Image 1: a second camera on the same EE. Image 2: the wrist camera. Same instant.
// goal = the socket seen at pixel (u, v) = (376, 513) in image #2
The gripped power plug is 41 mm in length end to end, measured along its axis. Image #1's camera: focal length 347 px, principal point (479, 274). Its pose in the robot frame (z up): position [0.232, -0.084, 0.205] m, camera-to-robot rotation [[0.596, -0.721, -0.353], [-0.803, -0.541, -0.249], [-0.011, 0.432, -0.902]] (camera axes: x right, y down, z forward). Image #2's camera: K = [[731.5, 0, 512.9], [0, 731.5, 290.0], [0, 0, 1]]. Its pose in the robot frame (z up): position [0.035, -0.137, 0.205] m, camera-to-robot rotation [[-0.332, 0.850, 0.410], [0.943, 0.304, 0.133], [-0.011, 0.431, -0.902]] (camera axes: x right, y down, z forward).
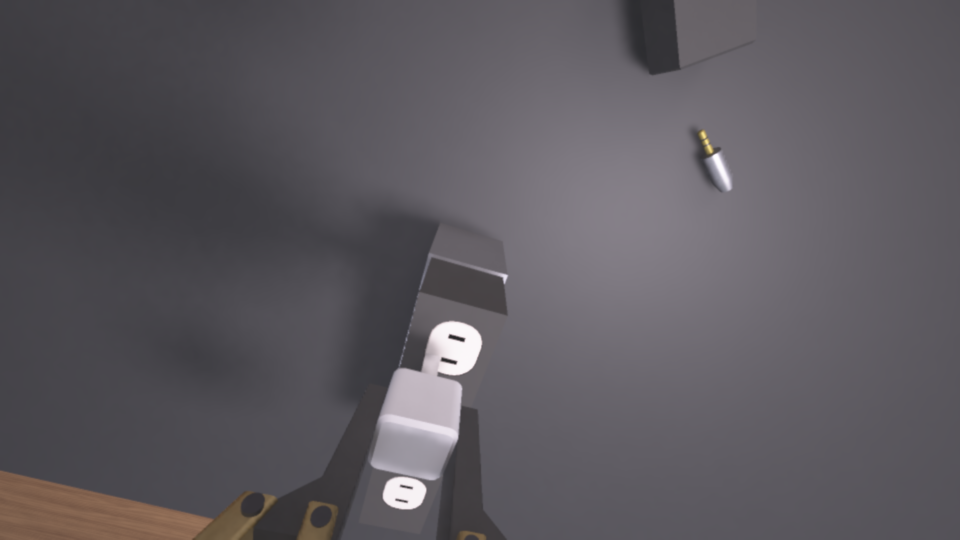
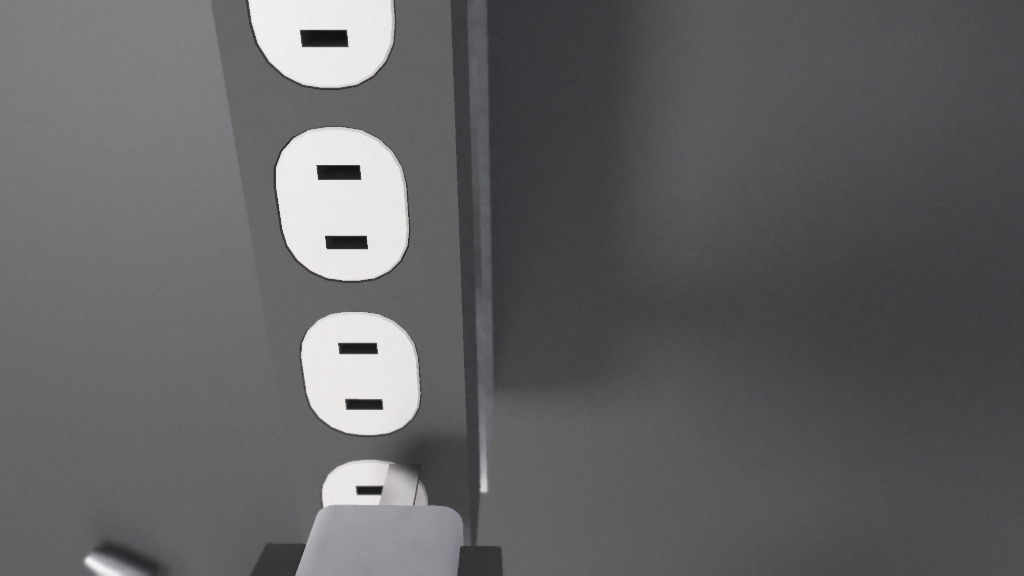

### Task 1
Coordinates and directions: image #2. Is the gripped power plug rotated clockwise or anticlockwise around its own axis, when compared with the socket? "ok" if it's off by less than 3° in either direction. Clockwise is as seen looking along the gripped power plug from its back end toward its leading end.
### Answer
ok
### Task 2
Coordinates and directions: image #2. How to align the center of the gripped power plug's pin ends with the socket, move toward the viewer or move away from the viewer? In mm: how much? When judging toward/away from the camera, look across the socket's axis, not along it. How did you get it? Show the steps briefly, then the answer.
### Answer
Image #2: leading end at (407, 490), socket at (376, 513)
Image #1: leading end at (429, 366), socket at (452, 349)
Let g be the gap along the axis, d the offset away from image #2's camera, and s the offset to the right in image #2
s ≈ 5.2 mm
In image #2 it looks -5.6 mm out along the axis: 0.69 g + 0.72 d - 0.02 s = -5.6
In image #1 it looks 8.2 mm out along the axis: 0.62 g - 0.72 d - 0.32 s = 8.2
Solving: g = 3.3 mm, d = -10.8 mm
So: Away, 10.8 mm
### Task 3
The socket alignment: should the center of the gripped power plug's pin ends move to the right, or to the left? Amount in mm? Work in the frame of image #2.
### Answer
Left, 5.2 mm
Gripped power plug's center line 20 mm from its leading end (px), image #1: (421, 402)
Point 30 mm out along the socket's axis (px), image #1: (446, 403)
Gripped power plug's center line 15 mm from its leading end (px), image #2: (395, 545)
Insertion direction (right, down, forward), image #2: [0.01, -0.43, 0.90]
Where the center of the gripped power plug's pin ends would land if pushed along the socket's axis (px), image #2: (409, 479)
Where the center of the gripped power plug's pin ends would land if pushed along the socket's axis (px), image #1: (430, 361)
